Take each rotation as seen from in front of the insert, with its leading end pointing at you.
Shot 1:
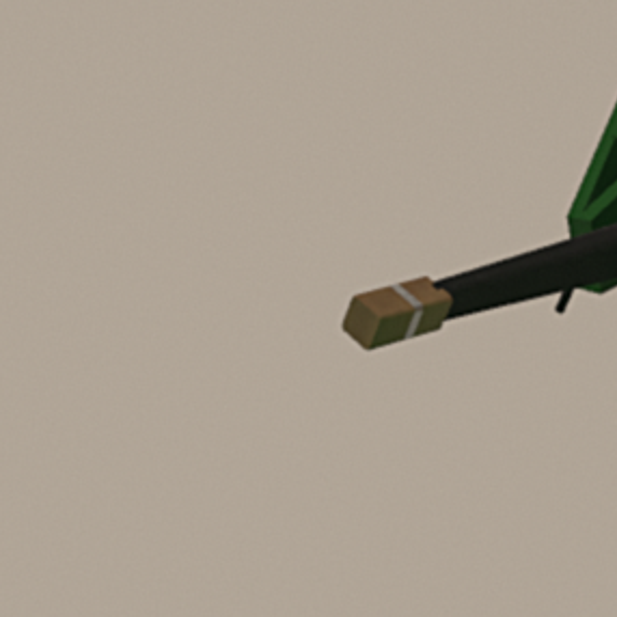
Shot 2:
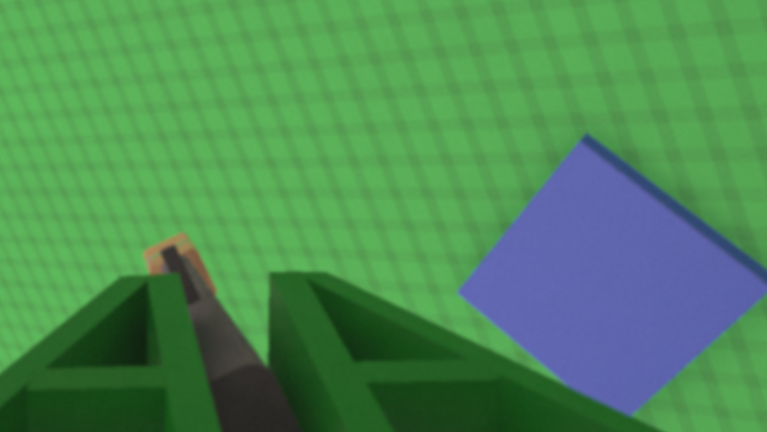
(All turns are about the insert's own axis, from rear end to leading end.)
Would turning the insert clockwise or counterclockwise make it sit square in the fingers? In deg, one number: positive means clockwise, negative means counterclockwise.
-25
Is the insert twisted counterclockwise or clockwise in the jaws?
clockwise
